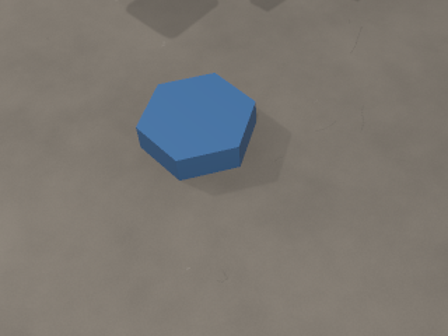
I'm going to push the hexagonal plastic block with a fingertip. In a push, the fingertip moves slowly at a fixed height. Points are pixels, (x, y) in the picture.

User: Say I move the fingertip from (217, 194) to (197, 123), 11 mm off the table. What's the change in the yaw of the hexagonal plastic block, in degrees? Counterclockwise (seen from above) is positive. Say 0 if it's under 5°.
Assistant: 0
